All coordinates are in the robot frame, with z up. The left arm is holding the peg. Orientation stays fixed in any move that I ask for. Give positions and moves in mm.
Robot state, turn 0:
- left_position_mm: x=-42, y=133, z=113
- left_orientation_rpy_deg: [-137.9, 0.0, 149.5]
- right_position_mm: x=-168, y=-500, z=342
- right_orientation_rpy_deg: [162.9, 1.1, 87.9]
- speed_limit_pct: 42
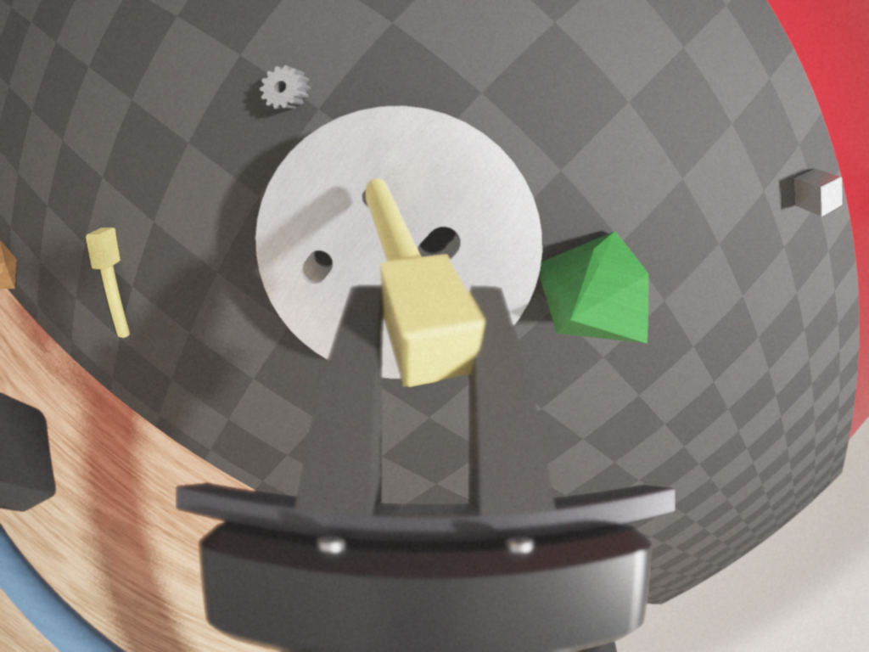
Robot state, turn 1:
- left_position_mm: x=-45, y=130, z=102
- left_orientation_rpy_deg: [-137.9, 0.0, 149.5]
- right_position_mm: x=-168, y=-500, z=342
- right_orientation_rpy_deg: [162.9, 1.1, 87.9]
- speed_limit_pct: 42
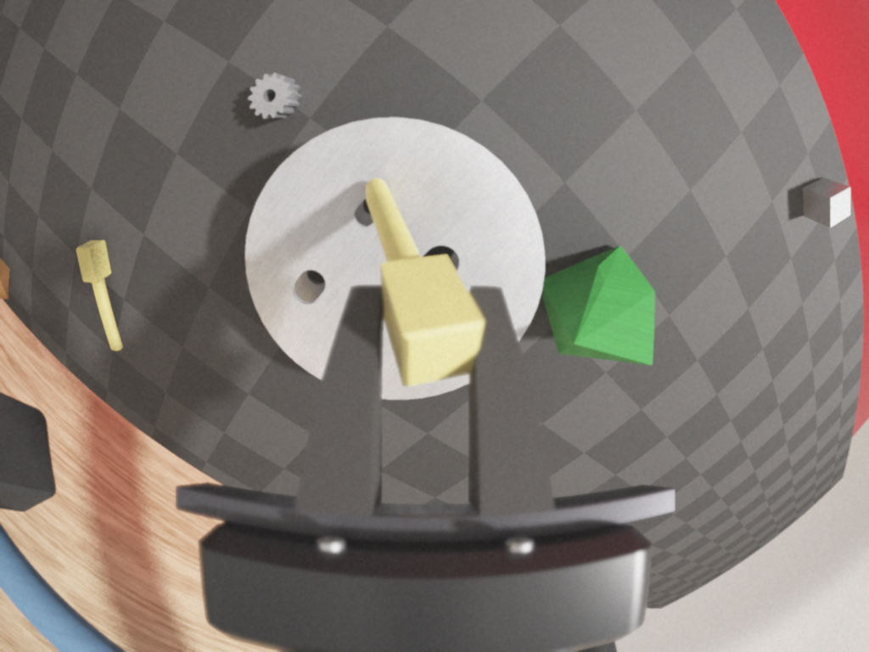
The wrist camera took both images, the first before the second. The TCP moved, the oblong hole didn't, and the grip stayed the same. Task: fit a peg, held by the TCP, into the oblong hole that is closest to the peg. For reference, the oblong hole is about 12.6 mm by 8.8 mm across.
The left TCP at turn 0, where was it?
x=-42, y=133, z=113

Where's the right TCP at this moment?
x=-168, y=-500, z=342
